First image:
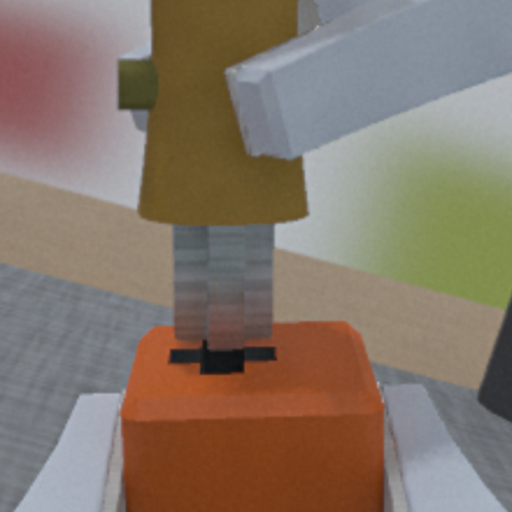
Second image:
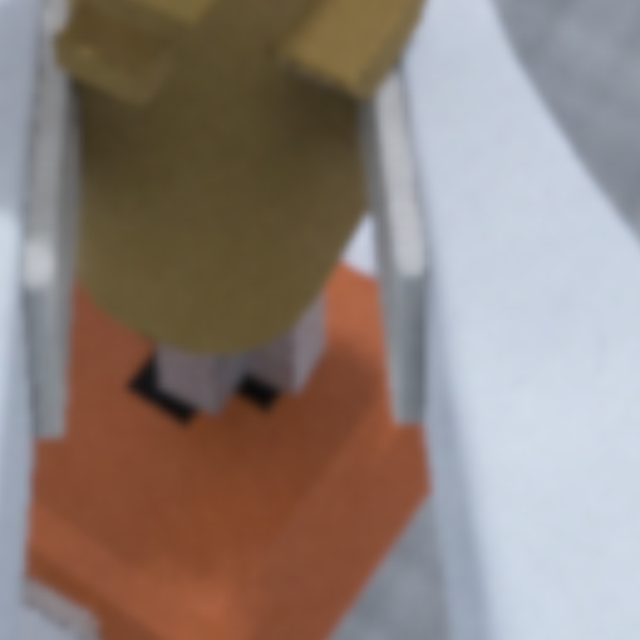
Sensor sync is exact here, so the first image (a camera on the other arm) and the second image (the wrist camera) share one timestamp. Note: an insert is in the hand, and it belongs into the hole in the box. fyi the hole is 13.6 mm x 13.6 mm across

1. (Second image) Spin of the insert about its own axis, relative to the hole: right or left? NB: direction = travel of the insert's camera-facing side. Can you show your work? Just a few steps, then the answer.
Across its leading end, its midline runs from (162, 299) to (307, 371)
Matched to the hole, that would run from (166, 293) to (303, 377)
So it's rolled about 6° right
=> Right
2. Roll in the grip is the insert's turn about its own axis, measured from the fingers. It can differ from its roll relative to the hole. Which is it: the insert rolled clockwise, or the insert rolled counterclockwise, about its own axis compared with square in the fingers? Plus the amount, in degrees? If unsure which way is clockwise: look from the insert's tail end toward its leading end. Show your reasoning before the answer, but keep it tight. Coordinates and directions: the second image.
Across its leading end, its midline runs from (162, 299) to (307, 371)
Square in the fingers, that would run from (150, 339) to (317, 330)
So it's rolled about 32° clockwise
=> 32 deg clockwise
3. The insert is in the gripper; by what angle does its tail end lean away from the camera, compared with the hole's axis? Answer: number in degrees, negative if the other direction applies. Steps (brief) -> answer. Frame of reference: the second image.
If it were straight, the insert would be seen about 32° from end-on
It's seen about 30° from end-on
Its tail end leans 32 - 30 = 2° closer to the camera, so its leading end points farther from the camera
=> -2
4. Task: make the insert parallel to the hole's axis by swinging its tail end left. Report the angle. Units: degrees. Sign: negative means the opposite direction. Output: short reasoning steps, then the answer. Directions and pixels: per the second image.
Leading end at (233, 334)
30 mm back along its center line: (218, 81)
If it were straight, that would be at (225, 67)
The difference has a component of 7.9 px left
At about 16.14 px/mm, that's 7.9 / 16.14 = 0.5 mm
Its tail end leans asin(0.5 / 30) = 1° that way, so its leading end points right
=> -1
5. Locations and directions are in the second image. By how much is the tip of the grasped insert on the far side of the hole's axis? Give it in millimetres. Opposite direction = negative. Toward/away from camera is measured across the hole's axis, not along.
-1.2
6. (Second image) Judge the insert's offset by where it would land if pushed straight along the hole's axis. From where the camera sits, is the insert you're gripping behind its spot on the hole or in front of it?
In front
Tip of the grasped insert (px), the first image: (222, 334)
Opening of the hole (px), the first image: (222, 355)
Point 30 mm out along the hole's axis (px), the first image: (214, 120)
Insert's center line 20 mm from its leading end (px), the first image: (223, 181)
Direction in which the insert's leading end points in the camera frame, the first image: [-0.01, 0.98, 0.21]
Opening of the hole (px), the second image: (211, 336)
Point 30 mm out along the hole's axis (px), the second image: (200, 73)
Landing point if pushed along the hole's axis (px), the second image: (234, 350)
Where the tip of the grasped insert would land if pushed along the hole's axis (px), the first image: (222, 349)
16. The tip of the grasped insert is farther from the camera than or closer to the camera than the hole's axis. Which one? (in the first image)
Farther
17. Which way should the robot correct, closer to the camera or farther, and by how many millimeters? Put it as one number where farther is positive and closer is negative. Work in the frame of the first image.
-2.0 mm
